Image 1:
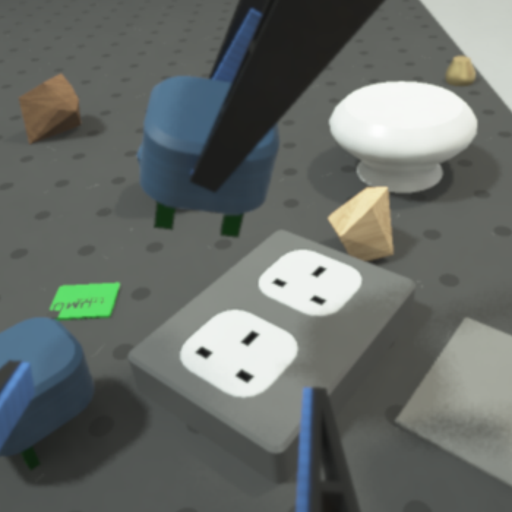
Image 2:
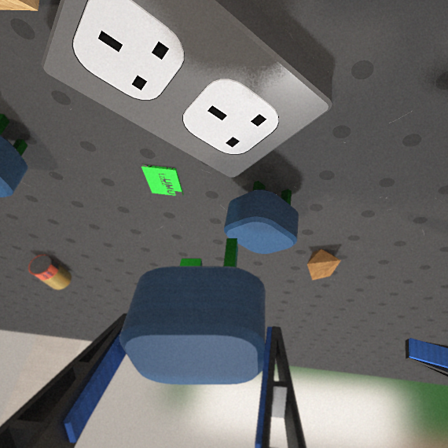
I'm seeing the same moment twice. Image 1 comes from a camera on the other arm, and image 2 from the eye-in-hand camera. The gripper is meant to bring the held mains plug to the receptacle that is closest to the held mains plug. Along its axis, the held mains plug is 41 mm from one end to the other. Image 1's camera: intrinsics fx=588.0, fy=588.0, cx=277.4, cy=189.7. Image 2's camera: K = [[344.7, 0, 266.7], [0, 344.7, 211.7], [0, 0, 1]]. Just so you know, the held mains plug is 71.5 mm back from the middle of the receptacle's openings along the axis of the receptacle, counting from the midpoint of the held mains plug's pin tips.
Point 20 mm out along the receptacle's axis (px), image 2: (222, 151)
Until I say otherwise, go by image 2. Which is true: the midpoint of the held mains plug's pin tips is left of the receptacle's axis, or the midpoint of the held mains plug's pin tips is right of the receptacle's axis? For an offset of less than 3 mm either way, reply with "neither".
Right
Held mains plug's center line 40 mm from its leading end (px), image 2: (195, 359)
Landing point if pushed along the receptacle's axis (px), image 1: (220, 356)
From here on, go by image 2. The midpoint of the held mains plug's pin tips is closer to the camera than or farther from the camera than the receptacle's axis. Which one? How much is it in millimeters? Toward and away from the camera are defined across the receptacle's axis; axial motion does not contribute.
Farther, 6.5 mm
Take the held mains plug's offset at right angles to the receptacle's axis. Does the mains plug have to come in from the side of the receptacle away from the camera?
Yes
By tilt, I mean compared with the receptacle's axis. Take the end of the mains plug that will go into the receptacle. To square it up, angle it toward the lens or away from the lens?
Toward the lens
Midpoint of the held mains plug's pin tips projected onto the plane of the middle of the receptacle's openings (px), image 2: (237, 133)
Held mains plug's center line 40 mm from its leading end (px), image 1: (214, 113)
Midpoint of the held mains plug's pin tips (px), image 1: (198, 212)
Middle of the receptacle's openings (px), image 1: (238, 349)
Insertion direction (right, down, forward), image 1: [0.06, 0.85, 0.52]
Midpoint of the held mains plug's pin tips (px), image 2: (210, 260)
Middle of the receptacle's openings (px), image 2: (229, 121)
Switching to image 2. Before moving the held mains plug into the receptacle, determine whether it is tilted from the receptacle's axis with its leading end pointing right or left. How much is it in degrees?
Left, 2°
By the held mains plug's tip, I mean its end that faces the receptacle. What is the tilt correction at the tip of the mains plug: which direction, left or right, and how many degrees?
Right, 2°
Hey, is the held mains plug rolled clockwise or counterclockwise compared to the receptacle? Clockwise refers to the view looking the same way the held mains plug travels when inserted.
Counterclockwise
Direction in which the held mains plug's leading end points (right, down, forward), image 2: [0.00, -0.68, 0.73]
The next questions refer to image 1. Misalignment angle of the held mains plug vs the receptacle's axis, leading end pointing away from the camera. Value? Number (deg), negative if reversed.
+8
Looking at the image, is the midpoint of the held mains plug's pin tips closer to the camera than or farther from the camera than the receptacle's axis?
Closer
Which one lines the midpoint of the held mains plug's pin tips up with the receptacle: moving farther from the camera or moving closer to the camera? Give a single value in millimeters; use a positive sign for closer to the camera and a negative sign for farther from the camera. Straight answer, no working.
-2.3
